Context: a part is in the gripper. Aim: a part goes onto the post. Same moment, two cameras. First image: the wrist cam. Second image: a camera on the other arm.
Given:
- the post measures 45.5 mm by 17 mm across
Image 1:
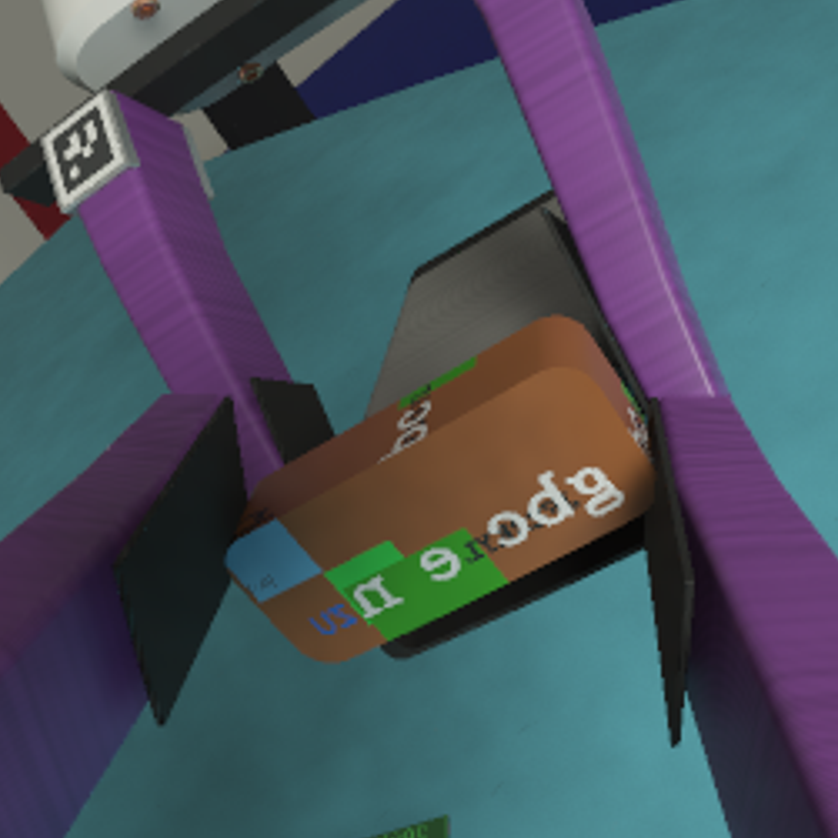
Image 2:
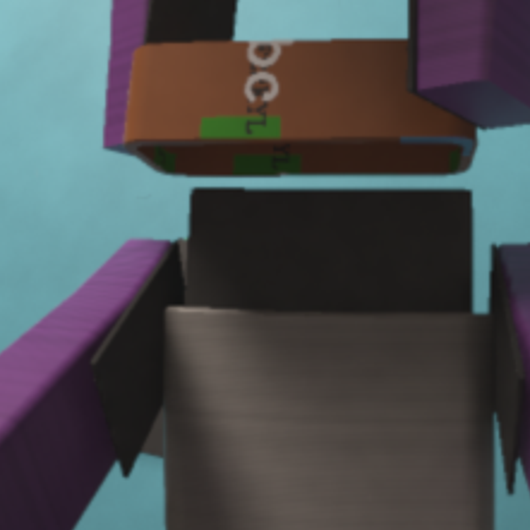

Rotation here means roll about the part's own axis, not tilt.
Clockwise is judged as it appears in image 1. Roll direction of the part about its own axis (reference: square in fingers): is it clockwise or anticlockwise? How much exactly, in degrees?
31° anticlockwise

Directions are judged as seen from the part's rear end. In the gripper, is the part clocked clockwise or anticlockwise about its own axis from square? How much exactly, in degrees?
31° anticlockwise

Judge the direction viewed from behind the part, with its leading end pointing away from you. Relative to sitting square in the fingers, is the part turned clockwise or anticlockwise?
anticlockwise

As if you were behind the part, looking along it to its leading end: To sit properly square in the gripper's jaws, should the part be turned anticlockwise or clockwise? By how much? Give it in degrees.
31° clockwise
